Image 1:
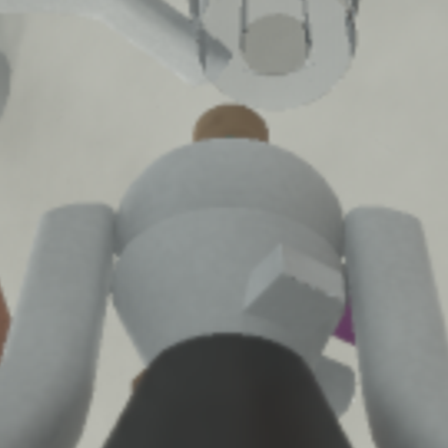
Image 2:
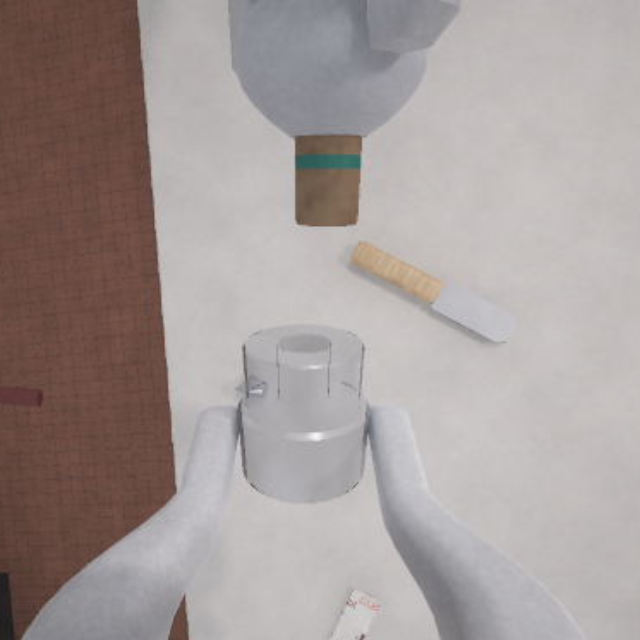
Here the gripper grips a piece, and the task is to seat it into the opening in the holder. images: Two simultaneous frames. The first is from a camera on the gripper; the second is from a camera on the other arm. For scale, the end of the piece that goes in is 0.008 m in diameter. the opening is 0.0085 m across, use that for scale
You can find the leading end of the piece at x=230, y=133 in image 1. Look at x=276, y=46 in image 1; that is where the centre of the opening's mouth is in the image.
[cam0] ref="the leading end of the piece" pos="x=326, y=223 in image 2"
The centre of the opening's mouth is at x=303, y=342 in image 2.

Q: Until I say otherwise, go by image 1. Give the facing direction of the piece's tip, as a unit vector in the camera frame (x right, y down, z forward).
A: [0.01, -0.68, 0.73]
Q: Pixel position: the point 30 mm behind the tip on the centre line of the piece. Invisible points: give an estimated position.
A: x=228, y=359
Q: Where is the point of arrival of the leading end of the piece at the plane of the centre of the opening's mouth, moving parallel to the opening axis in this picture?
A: x=232, y=46
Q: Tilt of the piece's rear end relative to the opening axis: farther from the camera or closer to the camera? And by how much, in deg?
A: 0°
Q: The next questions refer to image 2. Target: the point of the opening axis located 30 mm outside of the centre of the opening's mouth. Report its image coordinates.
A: x=303, y=111
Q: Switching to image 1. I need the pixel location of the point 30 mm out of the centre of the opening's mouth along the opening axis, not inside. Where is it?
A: x=286, y=211
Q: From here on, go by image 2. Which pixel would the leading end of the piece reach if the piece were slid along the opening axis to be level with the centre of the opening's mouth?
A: x=323, y=352
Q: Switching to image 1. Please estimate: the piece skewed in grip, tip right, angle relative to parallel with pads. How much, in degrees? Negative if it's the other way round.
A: 0
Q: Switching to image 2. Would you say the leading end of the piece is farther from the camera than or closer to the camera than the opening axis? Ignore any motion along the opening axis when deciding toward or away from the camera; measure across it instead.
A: Closer
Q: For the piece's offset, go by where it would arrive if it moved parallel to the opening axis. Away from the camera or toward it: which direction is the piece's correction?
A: Away from the camera.
